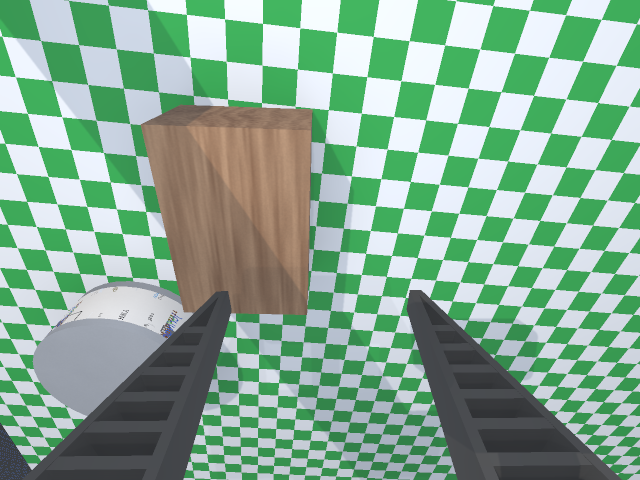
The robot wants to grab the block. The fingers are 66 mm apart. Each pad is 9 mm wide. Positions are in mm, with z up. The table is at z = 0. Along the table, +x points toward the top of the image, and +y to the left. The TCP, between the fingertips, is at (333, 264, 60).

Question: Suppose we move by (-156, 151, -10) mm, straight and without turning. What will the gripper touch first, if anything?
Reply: Nothing
